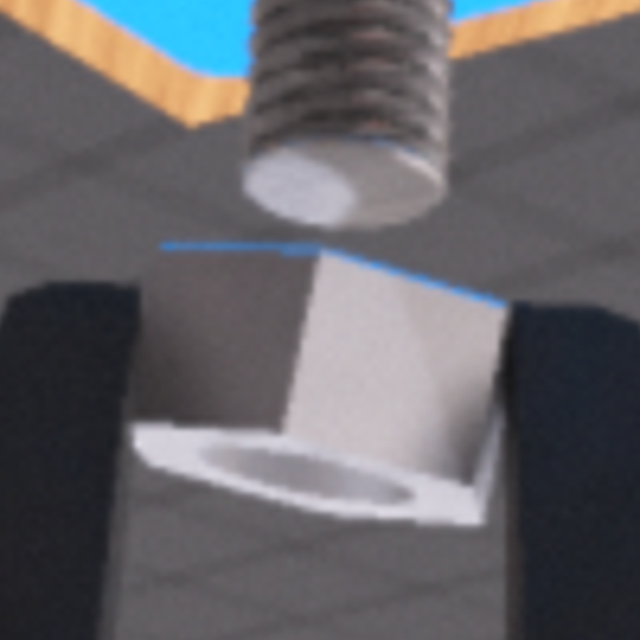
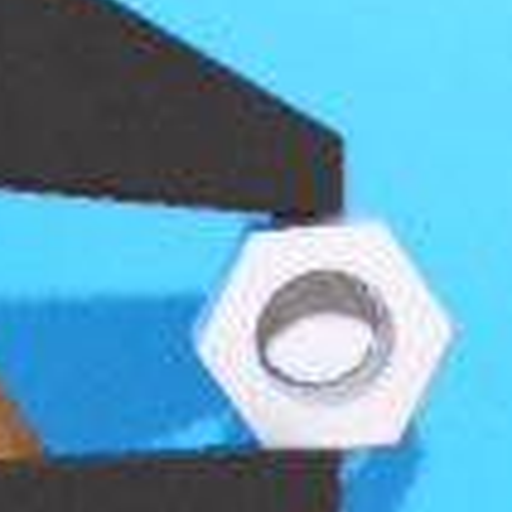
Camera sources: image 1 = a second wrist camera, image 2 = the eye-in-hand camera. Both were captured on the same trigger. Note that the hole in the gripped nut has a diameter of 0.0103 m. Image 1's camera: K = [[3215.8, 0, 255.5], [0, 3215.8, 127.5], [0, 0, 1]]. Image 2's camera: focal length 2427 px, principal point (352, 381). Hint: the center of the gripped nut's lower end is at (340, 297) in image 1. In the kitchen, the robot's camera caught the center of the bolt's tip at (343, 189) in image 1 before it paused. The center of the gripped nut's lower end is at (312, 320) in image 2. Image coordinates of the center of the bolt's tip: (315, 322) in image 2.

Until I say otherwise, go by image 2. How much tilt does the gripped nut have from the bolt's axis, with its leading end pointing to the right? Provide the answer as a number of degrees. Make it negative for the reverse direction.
-8
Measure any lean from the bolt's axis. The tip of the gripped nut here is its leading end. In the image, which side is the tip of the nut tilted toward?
Left
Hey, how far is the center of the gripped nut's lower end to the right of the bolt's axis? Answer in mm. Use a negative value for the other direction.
0.0
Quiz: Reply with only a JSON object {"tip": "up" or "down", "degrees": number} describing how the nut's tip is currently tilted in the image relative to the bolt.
{"tip": "up", "degrees": 9}
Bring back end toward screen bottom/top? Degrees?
Toward screen top, 9°
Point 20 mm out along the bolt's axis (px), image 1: (325, 602)
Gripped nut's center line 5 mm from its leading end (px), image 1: (319, 401)
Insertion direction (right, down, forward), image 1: [0.05, -0.91, 0.42]
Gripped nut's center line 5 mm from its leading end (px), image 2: (320, 331)
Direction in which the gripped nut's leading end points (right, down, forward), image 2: [-0.12, -0.17, 0.98]
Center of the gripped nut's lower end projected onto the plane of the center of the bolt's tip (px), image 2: (315, 321)
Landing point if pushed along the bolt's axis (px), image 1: (345, 190)
